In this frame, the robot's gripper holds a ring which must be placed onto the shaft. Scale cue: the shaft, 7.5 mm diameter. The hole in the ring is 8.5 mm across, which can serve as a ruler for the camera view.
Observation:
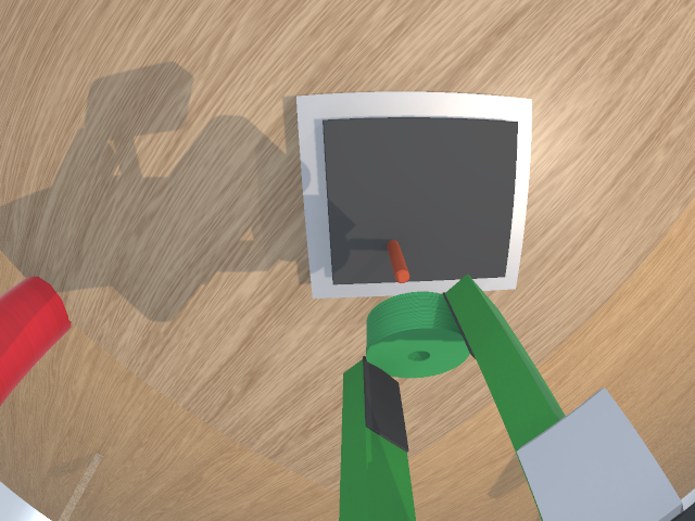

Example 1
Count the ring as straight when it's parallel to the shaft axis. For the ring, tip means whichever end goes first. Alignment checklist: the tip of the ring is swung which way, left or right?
right
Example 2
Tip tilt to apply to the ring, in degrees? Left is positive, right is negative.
+9°
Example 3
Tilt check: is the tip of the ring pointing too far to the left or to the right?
right
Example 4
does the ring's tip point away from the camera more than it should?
no
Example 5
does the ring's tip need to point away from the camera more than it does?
yes
